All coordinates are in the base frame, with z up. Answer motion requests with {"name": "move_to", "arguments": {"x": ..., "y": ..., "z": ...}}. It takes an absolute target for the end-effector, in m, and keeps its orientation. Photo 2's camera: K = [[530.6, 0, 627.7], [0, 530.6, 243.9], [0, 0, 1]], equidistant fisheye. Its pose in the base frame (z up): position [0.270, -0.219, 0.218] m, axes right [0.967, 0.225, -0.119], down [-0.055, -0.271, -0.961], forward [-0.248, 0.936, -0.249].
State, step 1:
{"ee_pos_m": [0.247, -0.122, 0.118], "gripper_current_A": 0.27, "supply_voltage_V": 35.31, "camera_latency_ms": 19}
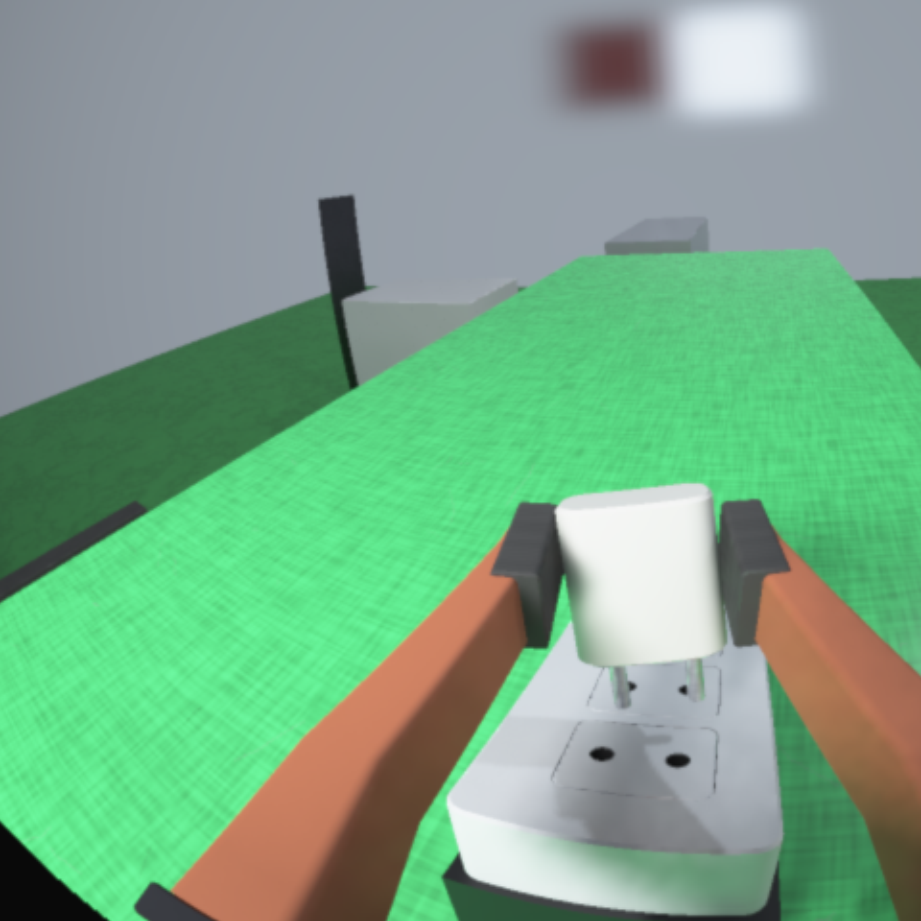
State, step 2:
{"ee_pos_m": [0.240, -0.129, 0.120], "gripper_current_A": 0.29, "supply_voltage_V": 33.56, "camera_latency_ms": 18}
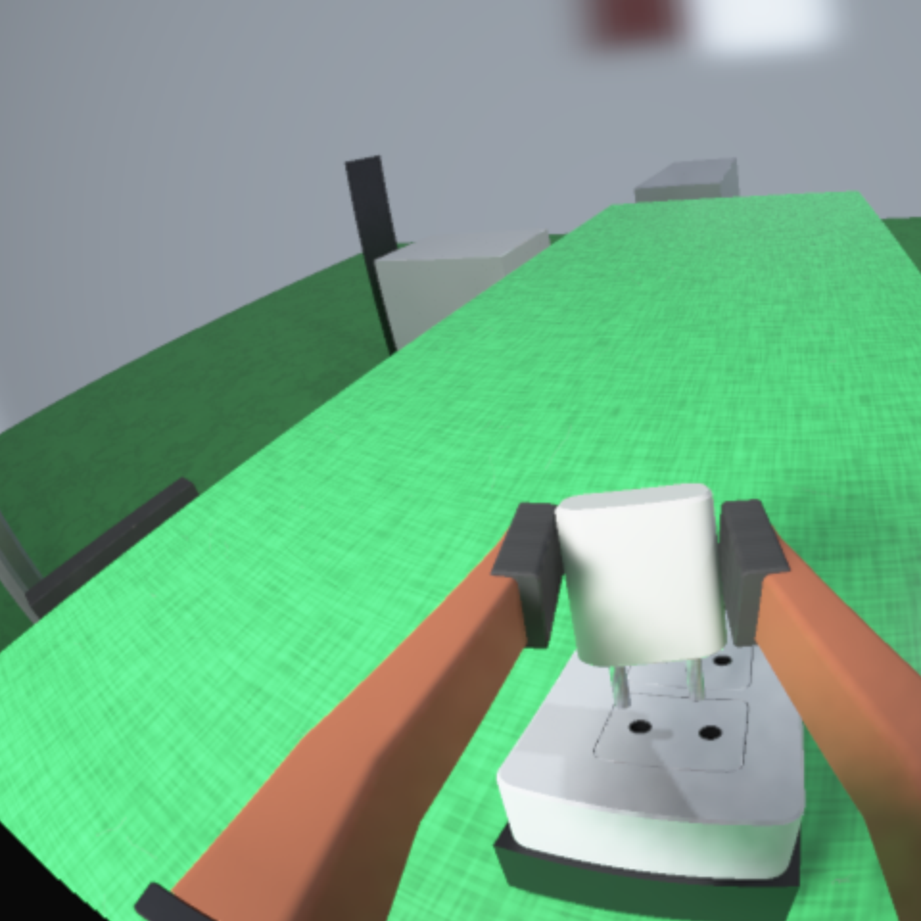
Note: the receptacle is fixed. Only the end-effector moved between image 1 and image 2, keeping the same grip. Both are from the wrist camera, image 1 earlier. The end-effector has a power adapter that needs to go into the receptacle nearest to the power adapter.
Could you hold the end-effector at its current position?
{"name": "move_to", "arguments": {"x": 0.240, "y": -0.129, "z": 0.120}}
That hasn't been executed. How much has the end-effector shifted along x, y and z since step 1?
[-0.007, -0.007, 0.002]
